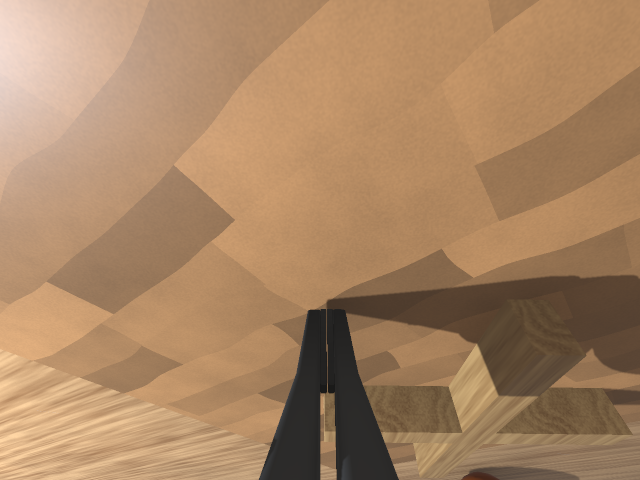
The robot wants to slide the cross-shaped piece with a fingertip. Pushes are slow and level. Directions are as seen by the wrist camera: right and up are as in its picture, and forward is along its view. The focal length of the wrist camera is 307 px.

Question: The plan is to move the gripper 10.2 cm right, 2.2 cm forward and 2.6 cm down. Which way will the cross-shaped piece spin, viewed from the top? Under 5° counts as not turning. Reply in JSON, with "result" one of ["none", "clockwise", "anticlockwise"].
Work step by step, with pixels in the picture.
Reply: The push goes from (326, 313) to (560, 360).
In the picture, it goes mostly right.
The center of mass is at (465, 414). Projected to the push's height, it's at (461, 401).
The push's line passes above the center of mass.
Pushing right, above the center of mass, turns it clockwise.
Answer: {"result": "clockwise"}

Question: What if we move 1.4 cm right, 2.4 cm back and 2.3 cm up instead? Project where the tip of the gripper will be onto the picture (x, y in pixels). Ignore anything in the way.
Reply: (378, 253)
